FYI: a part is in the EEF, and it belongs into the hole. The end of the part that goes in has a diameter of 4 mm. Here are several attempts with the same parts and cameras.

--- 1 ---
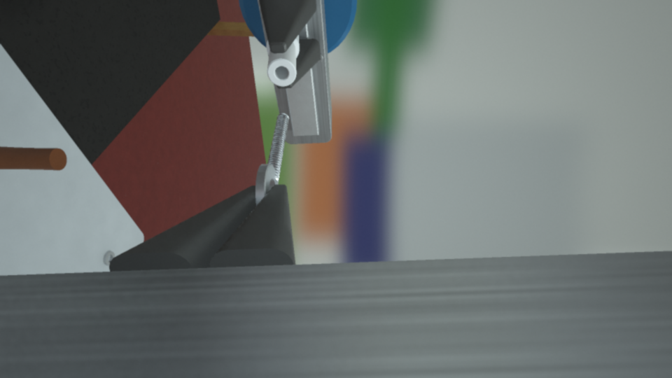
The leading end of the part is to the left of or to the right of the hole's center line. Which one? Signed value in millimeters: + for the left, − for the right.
-1.1

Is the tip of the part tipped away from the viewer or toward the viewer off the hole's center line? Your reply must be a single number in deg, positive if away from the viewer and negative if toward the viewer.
-3

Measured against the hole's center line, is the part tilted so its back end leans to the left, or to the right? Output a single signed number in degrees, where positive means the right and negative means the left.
-5
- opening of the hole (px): (281, 73)
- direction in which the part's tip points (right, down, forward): [-0.01, -0.70, 0.71]
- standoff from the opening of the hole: 20.9 mm

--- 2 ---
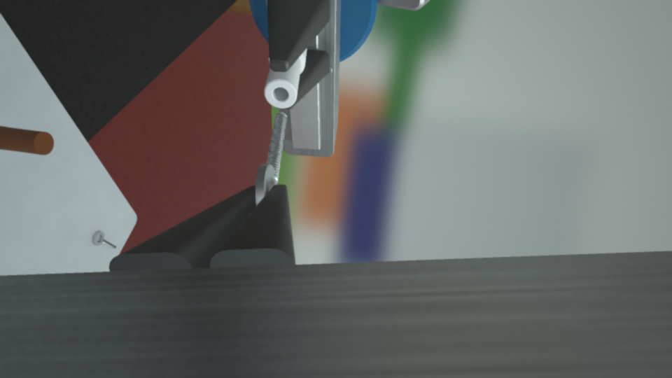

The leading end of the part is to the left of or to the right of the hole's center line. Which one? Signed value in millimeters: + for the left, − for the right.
-1.6

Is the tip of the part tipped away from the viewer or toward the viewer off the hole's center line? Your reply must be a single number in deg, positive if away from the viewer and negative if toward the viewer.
0

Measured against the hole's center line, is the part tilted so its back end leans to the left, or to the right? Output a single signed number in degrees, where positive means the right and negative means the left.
1
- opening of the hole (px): (280, 94)
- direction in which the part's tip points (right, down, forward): [-0.03, -0.71, 0.70]
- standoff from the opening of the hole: 2.7 mm

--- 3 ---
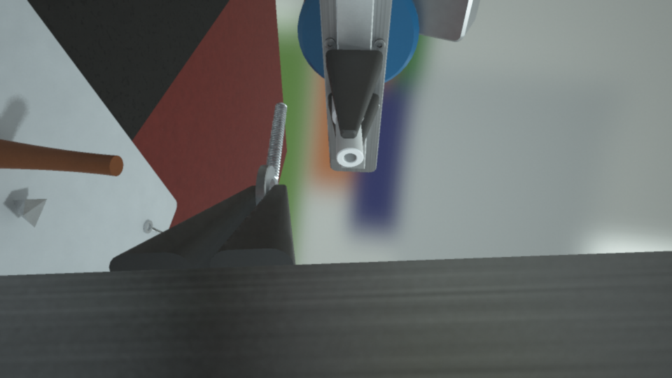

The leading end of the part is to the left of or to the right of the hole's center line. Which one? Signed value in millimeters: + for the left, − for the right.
25.1

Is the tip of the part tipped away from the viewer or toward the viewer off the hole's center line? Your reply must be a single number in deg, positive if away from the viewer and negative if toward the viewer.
0

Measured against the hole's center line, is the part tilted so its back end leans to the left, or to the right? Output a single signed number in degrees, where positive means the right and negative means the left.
0
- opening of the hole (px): (349, 158)
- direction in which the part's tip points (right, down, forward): [-0.01, -0.79, 0.62]
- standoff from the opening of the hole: 0.4 mm

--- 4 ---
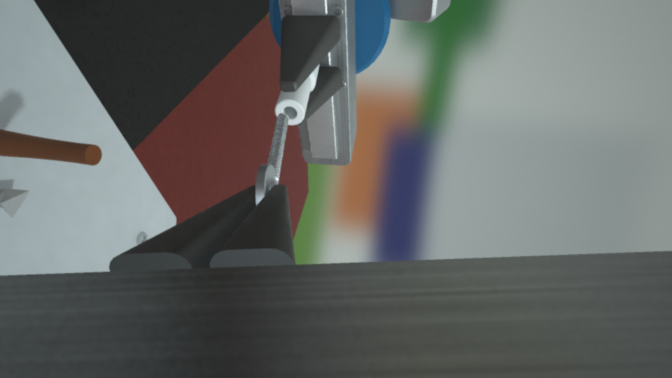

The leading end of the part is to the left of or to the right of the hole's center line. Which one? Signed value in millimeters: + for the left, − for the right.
1.7

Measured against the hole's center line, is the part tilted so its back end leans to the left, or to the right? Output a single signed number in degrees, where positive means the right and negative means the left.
4
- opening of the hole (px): (289, 113)
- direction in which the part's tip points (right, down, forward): [-0.01, -0.70, 0.71]
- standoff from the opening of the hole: 6.8 mm

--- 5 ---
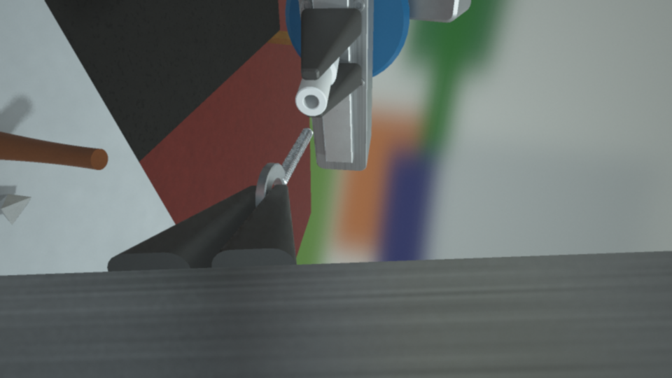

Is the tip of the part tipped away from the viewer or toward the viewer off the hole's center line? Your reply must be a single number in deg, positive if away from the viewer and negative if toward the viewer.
3

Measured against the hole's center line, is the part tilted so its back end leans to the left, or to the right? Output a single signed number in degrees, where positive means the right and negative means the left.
-8
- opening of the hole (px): (311, 102)
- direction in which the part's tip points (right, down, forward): [0.18, -0.57, 0.80]
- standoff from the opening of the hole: 3.1 mm

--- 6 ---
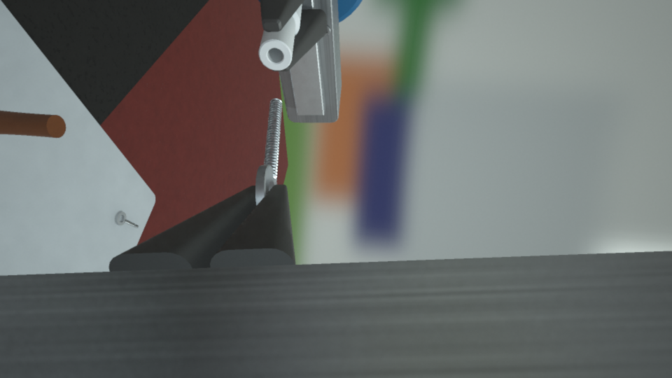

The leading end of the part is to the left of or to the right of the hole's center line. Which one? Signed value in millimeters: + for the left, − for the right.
-2.7

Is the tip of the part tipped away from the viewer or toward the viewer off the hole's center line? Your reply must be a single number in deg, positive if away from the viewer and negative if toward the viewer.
-5

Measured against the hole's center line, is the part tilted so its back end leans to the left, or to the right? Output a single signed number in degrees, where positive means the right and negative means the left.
3
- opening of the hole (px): (275, 56)
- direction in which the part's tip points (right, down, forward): [-0.05, -0.82, 0.58]
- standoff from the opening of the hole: 11.5 mm

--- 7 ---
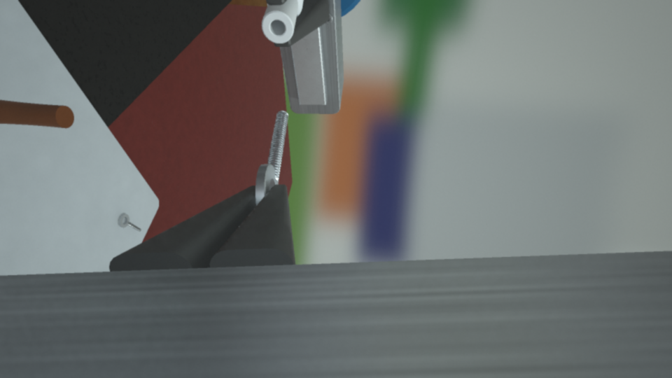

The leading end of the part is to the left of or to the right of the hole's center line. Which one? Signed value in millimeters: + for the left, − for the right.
-7.6

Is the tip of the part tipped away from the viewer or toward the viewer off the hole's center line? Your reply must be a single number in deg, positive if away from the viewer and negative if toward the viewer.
0

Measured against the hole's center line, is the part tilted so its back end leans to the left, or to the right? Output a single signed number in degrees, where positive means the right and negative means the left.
0
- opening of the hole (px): (277, 28)
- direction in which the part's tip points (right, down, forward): [-0.01, -0.72, 0.69]
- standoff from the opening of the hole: 20.9 mm
